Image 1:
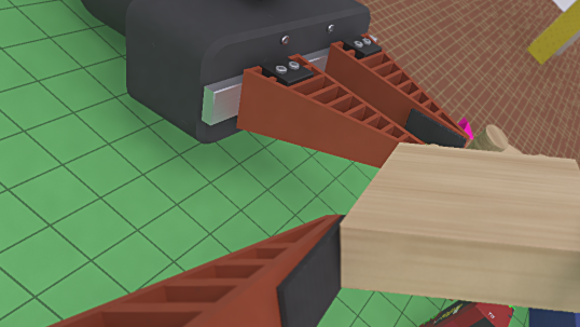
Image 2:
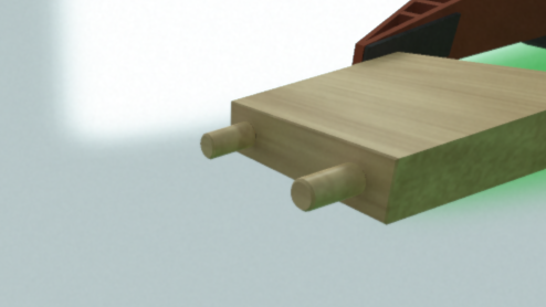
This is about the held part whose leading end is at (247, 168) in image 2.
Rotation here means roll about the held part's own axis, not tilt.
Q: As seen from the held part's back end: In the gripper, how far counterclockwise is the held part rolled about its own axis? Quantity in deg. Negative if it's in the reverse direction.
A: -7
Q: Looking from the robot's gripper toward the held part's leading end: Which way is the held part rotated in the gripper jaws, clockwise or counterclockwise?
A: clockwise
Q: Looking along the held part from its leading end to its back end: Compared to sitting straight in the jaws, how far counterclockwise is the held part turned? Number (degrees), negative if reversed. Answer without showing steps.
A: 7
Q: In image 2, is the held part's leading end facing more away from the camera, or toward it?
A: toward
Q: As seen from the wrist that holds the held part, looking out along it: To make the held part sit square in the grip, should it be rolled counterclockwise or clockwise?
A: counterclockwise
